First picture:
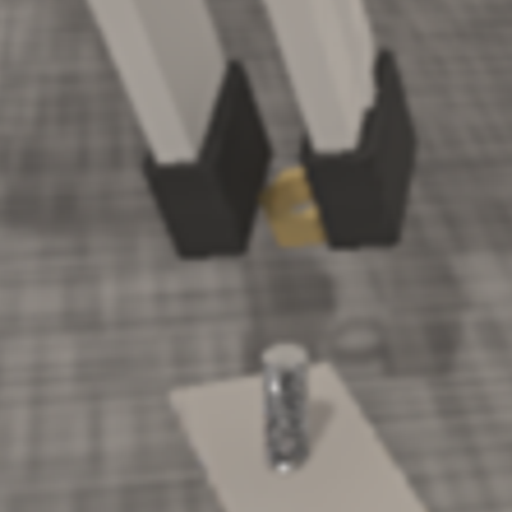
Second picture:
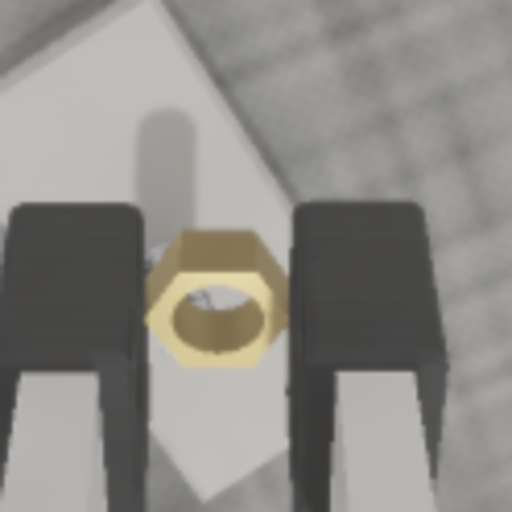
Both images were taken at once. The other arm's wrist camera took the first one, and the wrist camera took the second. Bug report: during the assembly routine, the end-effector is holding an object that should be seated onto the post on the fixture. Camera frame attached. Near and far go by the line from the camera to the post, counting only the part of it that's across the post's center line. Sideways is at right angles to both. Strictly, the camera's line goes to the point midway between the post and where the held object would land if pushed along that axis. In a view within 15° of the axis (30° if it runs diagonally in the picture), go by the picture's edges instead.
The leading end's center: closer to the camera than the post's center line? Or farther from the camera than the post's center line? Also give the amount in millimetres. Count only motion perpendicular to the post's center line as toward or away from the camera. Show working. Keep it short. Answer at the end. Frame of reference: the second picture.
The second picture: leading end at [217, 275], post at [188, 332]
The first picture: leading end at [307, 221], post at [285, 354]
Let g be the gap along the axis, d the offset away from the second picture's camera, and s the offset to the right in the second picture
s ≈ 4.1 mm
In the second picture it looks -3.1 mm out along the axis: 0.39 g + 0.92 d - 0.03 s = -3.1
In the first picture it looks 17.4 mm out along the axis: 0.88 g - 0.47 d + 0.06 s = 17.4
Solving: g = 14.5 mm, d = -9.4 mm
=> 9.4 mm closer
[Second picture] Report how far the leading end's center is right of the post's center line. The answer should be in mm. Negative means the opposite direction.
+4.1
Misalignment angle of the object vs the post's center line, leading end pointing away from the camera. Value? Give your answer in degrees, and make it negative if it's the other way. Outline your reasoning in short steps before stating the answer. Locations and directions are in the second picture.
Leading end at [217, 275]
10 mm back along its center line: [218, 366]
If it were straight, that would be at [241, 321]
The difference has a component of 35.7 px farther from the camera
At about 12.72 px/mm, that's 35.7 / 12.72 = 2.8 mm
Its rear end leans asin(2.8 / 10) = 16° that way, so its leading end points closer to the camera
=> -16
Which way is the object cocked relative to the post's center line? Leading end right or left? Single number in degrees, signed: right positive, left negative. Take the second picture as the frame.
+16
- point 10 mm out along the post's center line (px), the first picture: [285, 285]
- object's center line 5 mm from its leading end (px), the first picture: [298, 194]
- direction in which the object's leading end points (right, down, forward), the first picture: [0.15, 0.76, 0.63]
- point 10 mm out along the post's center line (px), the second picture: [206, 376]
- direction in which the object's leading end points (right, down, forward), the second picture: [-0.02, -0.62, 0.78]
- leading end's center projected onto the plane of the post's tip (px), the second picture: [189, 220]
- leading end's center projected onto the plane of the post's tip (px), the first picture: [307, 318]
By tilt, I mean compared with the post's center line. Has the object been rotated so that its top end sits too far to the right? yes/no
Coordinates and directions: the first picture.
no
